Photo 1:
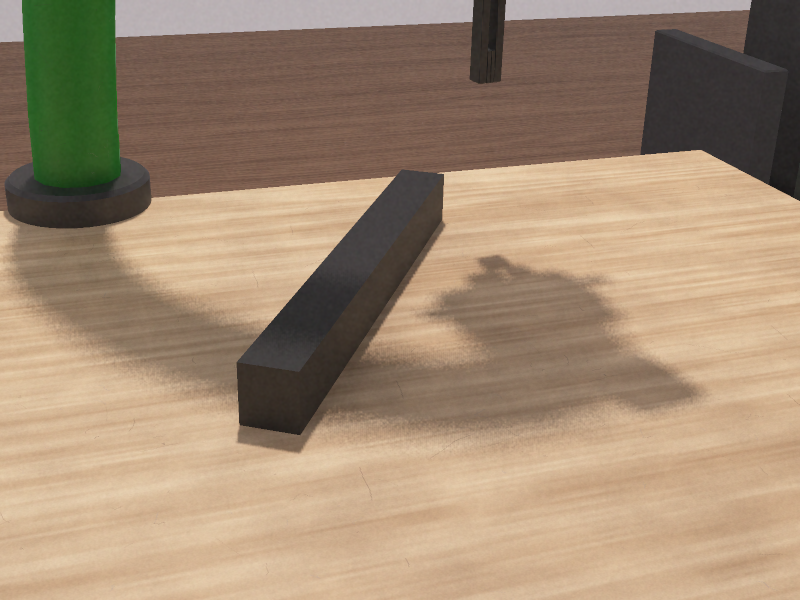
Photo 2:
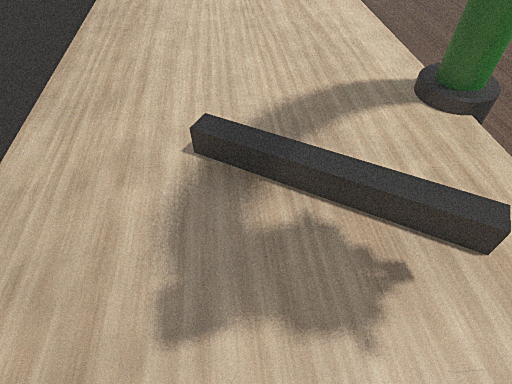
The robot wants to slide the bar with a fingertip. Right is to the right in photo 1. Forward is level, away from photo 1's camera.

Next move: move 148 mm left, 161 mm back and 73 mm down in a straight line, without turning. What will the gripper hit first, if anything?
Nothing
